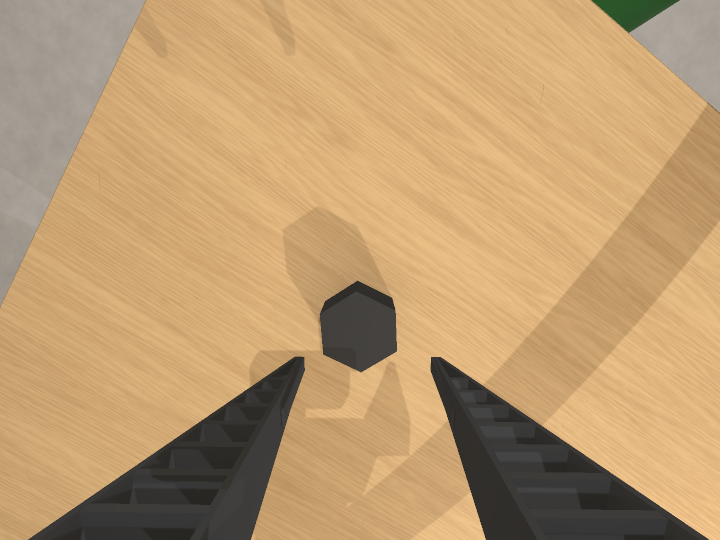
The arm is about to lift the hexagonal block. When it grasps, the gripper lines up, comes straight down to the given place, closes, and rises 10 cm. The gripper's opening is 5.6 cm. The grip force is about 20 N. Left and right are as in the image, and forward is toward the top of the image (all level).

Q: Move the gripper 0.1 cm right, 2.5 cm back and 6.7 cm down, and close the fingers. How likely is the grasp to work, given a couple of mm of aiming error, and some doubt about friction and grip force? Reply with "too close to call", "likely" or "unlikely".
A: unlikely
